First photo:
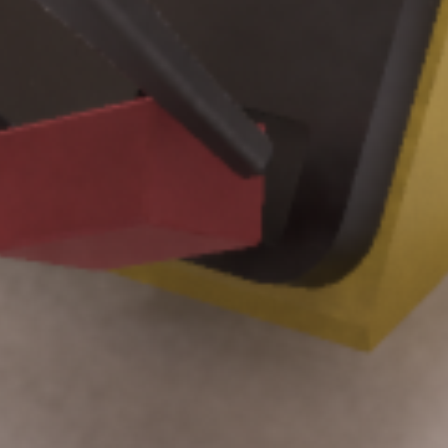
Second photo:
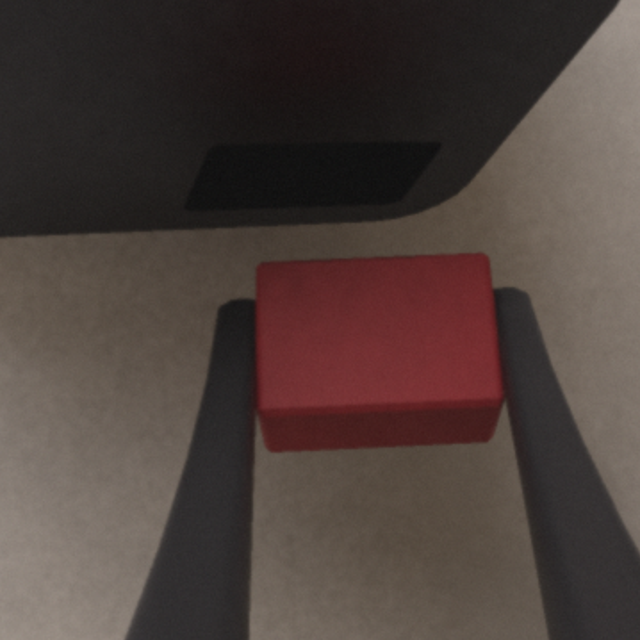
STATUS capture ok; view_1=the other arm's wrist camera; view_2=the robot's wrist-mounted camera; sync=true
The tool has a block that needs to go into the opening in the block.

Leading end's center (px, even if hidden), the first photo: [182, 200]
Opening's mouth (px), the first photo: [207, 161]
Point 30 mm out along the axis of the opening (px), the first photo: [85, 134]
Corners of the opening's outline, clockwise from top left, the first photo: [140, 81], [314, 124], [279, 247], [104, 197]
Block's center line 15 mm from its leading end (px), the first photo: [106, 184]
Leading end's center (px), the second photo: [372, 281]
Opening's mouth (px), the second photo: [313, 176]
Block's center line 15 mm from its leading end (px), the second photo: [377, 376]
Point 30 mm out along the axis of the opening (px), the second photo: [356, 370]
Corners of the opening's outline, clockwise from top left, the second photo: [210, 144], [446, 141], [399, 204], [181, 212]
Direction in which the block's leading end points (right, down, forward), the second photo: [-0.05, -0.89, 0.45]
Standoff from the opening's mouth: 14.4 mm
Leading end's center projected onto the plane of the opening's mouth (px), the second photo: [351, 194]
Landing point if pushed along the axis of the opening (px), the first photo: [237, 210]
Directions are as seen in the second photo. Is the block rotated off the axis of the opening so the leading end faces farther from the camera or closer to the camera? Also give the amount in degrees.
4° farther
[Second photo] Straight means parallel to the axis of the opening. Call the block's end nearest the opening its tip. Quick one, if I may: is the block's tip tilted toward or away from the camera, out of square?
Away
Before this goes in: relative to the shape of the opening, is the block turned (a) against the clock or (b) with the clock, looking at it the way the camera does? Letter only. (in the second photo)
a
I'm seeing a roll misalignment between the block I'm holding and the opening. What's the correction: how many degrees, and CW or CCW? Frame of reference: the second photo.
19° CW
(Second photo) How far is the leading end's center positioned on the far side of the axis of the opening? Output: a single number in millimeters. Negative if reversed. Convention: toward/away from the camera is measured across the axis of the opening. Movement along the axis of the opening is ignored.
8.8
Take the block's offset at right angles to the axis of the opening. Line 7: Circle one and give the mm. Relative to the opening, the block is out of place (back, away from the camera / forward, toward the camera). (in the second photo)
Back, away from the camera, 8.8 mm
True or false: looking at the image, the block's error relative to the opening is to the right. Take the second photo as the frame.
True
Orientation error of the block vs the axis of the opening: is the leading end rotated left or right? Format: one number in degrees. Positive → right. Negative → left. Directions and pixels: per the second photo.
9
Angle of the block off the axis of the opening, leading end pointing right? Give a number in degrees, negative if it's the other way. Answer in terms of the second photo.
9
